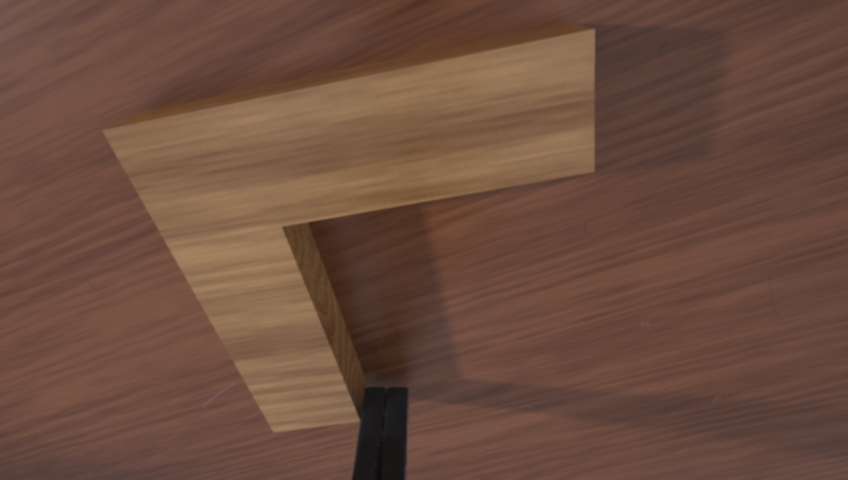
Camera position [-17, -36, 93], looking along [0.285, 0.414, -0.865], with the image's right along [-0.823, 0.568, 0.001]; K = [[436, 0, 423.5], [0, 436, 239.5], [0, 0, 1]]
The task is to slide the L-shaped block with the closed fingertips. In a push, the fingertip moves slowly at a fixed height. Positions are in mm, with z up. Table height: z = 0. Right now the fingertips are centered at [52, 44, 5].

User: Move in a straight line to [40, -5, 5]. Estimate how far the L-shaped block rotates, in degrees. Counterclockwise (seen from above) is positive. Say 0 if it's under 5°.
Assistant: -13
